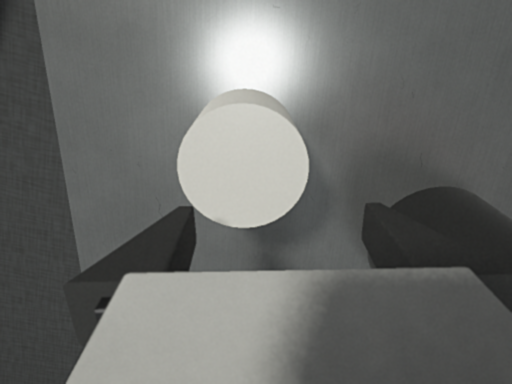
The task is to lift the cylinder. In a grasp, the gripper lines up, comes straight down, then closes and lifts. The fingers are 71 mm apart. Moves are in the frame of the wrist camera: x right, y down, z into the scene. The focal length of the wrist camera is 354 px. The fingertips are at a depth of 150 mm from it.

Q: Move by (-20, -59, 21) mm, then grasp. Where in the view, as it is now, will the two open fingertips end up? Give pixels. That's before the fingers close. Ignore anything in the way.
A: (162, 97) and (309, 94)

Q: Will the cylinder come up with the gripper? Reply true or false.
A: false

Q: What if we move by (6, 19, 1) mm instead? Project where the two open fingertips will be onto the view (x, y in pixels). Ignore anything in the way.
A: (210, 269) and (377, 266)

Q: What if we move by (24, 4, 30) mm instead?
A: (251, 226) and (391, 223)

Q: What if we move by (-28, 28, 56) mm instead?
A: (162, 263) and (285, 261)

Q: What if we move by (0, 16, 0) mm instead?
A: (195, 262) and (362, 259)

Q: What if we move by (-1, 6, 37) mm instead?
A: (205, 228) and (339, 226)

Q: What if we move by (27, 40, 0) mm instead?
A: (260, 319) and (427, 315)

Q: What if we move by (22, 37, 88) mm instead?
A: (250, 267) and (356, 265)

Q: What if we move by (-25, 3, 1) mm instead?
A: (136, 230) and (302, 227)
